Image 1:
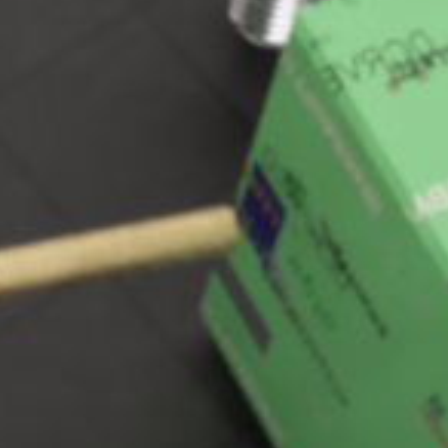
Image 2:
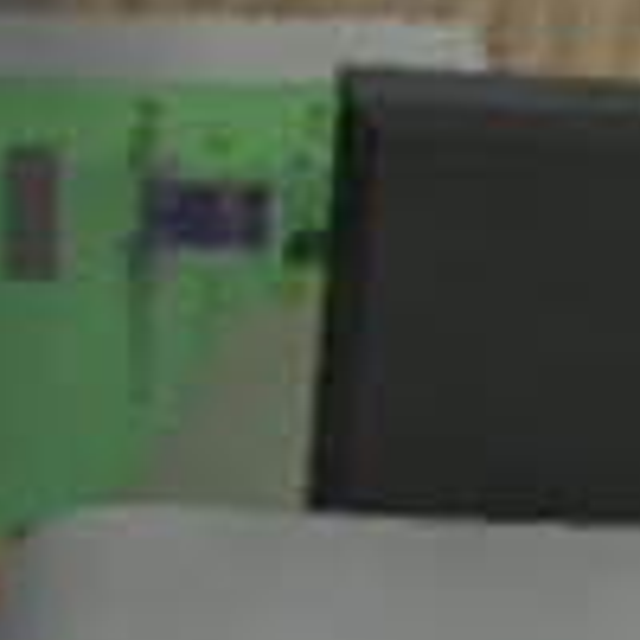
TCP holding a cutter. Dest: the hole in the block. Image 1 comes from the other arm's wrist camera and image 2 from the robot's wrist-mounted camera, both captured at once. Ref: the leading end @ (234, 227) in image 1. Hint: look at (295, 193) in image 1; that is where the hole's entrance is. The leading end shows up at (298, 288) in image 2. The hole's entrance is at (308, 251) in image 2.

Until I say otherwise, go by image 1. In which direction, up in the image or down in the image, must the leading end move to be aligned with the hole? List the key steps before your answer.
Leading end at (234, 227), hole at (295, 193)
Gap along the axis ≈ 7.4 mm
Pushed straight in, it lands at (296, 204)
Its miss has a component of 10.3 px down in the image
Scale that way ≈ 9.49 px/mm
Offset = 10.3 / 9.49 = 1.1 mm
Answer: Up
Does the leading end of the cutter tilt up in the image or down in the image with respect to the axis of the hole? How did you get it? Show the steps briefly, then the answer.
Leading end at (234, 227)
20 mm back along its center line: (51, 263)
If it were straight, that would be at (63, 293)
The difference has a component of 32.4 px up in the image
At about 9.66 px/mm, that's 32.4 / 9.66 = 3.4 mm
Its tail end leans asin(3.4 / 20) = 10° that way, so its leading end points down in the image
Answer: Down
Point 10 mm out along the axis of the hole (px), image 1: (211, 225)
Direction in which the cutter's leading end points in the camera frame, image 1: [0.97, -0.19, 0.14]
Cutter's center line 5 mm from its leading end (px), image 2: (300, 301)
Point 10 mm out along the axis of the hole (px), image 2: (311, 293)
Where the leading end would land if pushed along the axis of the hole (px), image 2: (296, 257)
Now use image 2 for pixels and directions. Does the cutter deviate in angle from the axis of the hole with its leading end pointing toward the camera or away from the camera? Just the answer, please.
Away
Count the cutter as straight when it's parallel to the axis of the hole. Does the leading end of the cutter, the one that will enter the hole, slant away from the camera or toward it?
away
